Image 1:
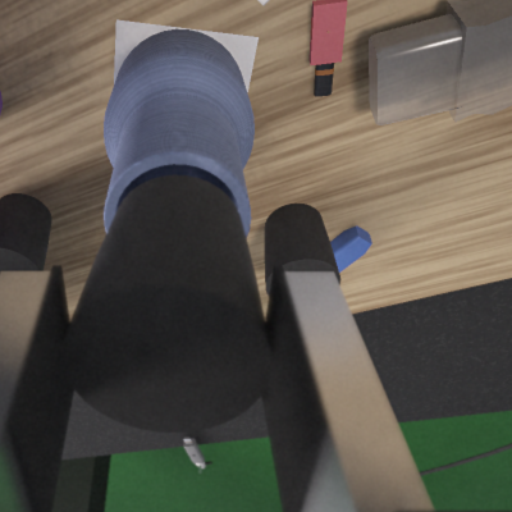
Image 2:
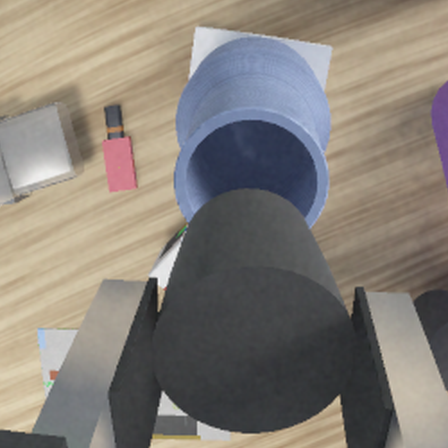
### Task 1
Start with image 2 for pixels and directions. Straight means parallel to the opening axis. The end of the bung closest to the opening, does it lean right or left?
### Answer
It leans left.
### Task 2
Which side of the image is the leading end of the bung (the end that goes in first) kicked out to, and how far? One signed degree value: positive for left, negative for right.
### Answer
2°
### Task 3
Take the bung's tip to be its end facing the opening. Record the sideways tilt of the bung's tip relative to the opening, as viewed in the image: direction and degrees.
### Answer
Left, 2°
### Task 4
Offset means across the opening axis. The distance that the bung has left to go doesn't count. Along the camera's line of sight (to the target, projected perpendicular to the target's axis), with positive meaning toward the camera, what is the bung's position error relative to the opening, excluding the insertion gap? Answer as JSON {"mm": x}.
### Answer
{"mm": -8}
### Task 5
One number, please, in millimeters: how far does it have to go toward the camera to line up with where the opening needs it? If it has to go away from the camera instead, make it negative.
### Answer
+8 mm
